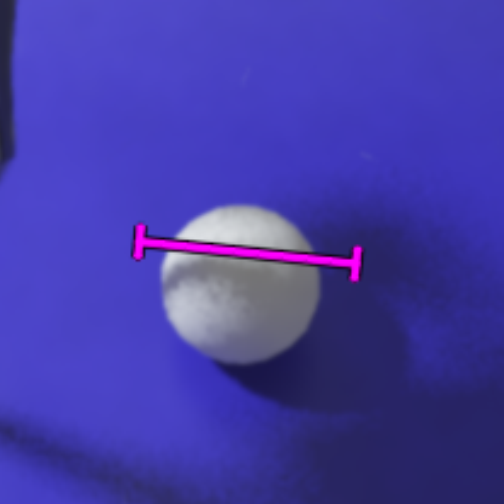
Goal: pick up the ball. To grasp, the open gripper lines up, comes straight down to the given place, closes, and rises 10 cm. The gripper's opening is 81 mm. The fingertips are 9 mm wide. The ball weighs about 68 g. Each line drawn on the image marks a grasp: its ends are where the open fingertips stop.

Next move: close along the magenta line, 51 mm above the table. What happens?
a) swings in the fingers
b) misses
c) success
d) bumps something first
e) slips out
e
